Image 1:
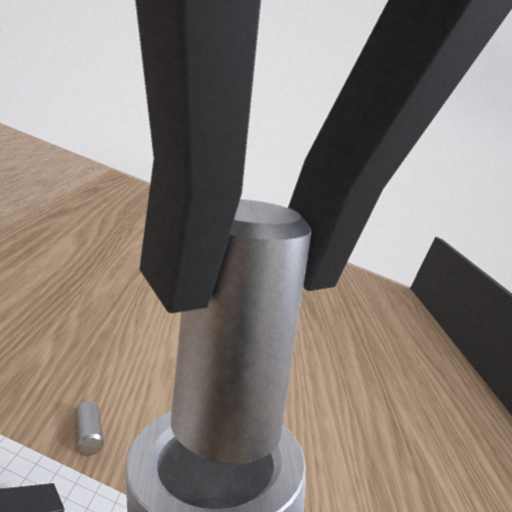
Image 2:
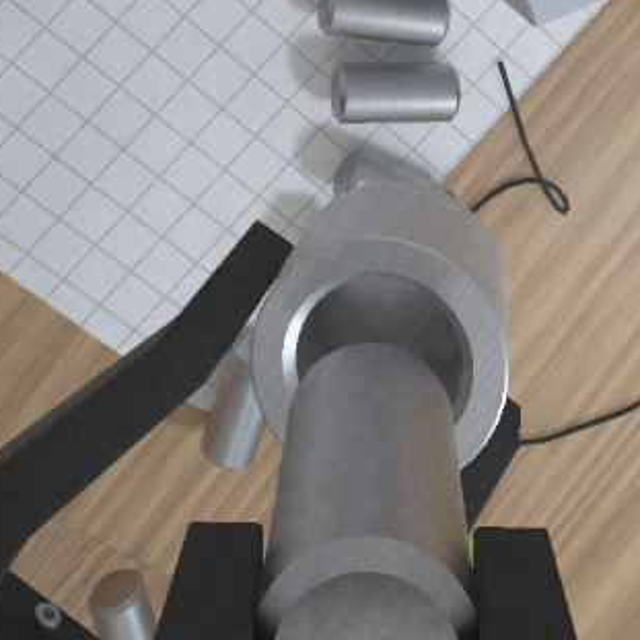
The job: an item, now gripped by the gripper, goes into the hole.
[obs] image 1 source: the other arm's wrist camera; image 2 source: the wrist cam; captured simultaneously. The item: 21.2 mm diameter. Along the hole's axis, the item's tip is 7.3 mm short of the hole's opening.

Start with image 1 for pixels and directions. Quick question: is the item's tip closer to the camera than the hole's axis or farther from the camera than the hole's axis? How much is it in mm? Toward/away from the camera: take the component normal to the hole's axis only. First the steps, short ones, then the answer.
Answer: Image 1: tip at (224, 434), hole at (215, 456)
Image 2: tip at (370, 416), hole at (377, 366)
Let g be the gap along the axis, d the offset away from image 1's camera, and s the offset to the right in image 1
s ≈ 1.8 mm
In image 1 it looks 3.8 mm out along the axis: 0.77 g + 0.64 d - 0.01 s = 3.8
In image 2 it looks 6.0 mm out along the axis: 0.42 g - 0.85 d + 0.3 s = 6.0
Solving: g = 7.3 mm, d = -2.8 mm
=> 2.8 mm closer
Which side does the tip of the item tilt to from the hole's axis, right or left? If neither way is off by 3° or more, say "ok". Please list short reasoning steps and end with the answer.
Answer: Tip at (224, 434)
30 mm back along its center line: (242, 286)
If it were straight, that would be at (225, 289)
The difference has a component of 17.3 px right
At about 5.61 px/mm, that's 17.3 / 5.61 = 3.1 mm
Its rear end leans asin(3.1 / 30) = 6° that way, so its tip points left
=> Left
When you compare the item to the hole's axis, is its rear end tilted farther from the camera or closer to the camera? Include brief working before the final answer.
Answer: If it were straight, the item would be seen about 52° from end-on
It's seen about 55° from end-on
Its rear end leans 55 - 52 = 3° farther from the camera, so its tip points closer to the camera
=> Farther
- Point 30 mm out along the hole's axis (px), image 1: (215, 319)
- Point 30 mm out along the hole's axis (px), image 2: (345, 488)
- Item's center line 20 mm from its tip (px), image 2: (368, 507)
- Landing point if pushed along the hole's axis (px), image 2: (376, 390)
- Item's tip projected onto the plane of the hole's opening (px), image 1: (224, 466)
